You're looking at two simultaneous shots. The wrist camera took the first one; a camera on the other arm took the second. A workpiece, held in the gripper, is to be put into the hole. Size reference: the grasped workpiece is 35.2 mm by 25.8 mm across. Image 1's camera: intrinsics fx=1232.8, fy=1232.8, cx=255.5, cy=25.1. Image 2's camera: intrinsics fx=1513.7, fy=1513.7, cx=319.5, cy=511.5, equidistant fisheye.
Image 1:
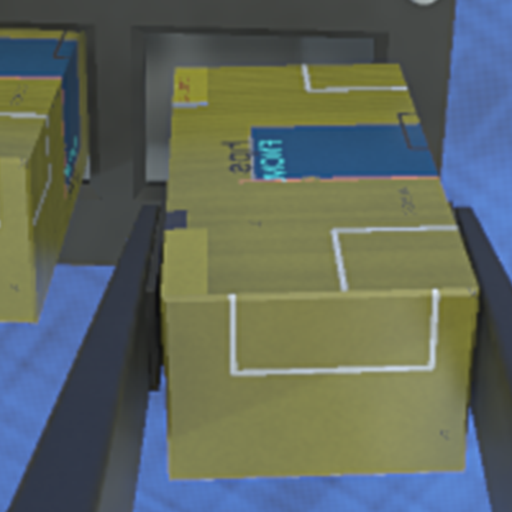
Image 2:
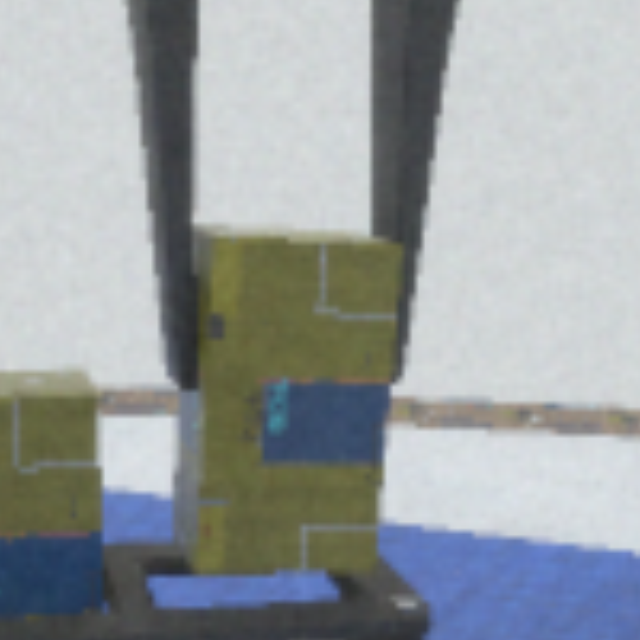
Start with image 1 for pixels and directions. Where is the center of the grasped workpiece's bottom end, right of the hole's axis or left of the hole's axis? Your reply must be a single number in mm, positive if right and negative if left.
5

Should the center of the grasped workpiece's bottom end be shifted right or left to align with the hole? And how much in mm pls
5 mm left

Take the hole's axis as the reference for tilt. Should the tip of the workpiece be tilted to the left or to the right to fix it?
The tip should be tilted to the right.

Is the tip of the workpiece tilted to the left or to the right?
The tip is tilted to the left.
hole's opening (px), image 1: [257, 118]
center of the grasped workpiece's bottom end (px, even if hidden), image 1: [286, 137]
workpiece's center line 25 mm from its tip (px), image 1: [296, 217]
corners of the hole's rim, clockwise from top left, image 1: [142, 36], [376, 43], [366, 196], [145, 190]
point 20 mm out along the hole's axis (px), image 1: [255, 177]
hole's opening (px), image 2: [245, 577]
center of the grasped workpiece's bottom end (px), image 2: [270, 555]
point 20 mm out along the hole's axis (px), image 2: [246, 479]
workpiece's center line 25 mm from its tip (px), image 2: [278, 431]
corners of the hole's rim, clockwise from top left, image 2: [142, 561], [320, 552], [355, 594], [161, 605]
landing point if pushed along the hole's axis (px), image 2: [270, 577]
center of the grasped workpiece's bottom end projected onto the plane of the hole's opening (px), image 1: [286, 124]
